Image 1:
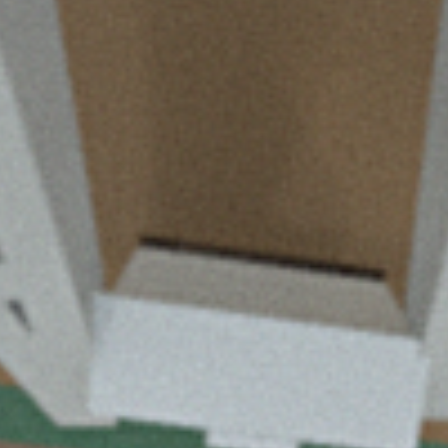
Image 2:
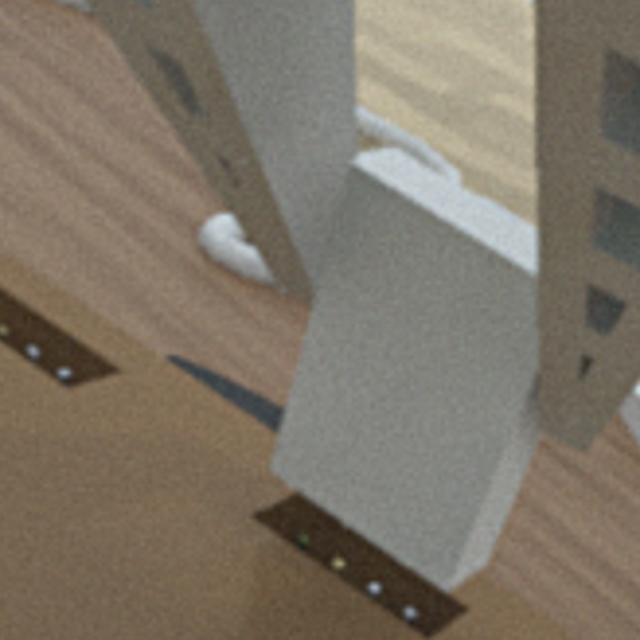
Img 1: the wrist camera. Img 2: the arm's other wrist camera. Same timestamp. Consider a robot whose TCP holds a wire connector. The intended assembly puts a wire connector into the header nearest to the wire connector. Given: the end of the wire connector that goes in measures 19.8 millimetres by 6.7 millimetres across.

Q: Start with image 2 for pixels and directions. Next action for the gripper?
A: It's lined up and straight, so push it straight in.

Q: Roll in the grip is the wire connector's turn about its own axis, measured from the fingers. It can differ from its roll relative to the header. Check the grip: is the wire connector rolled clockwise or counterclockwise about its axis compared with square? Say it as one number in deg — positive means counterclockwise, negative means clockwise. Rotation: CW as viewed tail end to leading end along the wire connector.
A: -8

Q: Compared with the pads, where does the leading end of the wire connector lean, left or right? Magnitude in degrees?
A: 0°
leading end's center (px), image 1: (257, 308)
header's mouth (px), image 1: (259, 299)
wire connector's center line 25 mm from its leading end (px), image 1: (259, 368)
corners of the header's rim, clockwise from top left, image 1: (140, 234), (386, 270), (372, 362), (133, 329)
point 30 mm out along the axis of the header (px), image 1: (261, 369)
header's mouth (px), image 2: (361, 562)
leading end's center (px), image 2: (377, 520)
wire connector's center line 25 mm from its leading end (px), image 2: (468, 256)
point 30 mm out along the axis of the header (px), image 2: (468, 253)
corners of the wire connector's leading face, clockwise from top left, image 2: (268, 473), (313, 452), (484, 567), (445, 594)
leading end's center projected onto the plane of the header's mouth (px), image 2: (362, 563)
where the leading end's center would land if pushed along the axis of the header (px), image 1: (257, 299)

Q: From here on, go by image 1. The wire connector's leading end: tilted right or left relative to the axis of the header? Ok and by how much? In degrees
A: 0°

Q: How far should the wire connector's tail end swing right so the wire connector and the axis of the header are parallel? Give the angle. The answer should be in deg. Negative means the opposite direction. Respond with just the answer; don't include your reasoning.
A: 0
